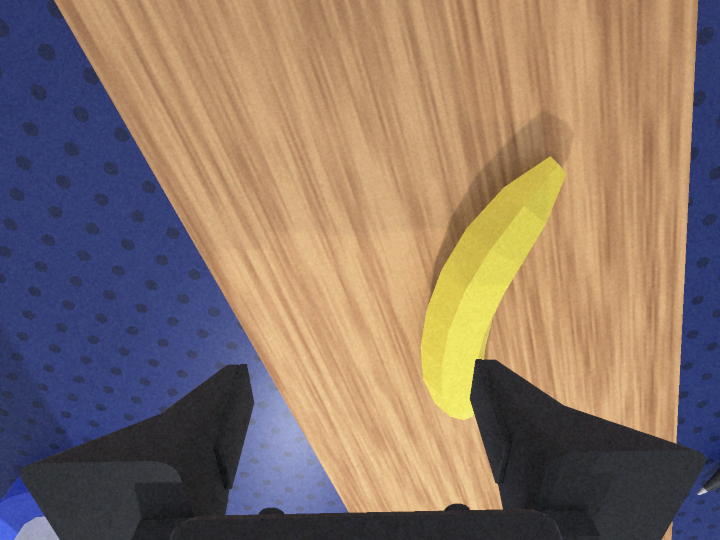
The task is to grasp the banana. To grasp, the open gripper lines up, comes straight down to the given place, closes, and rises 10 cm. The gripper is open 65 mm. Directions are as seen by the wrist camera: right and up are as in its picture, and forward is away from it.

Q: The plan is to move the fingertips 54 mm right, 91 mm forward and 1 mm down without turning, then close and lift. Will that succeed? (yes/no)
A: yes
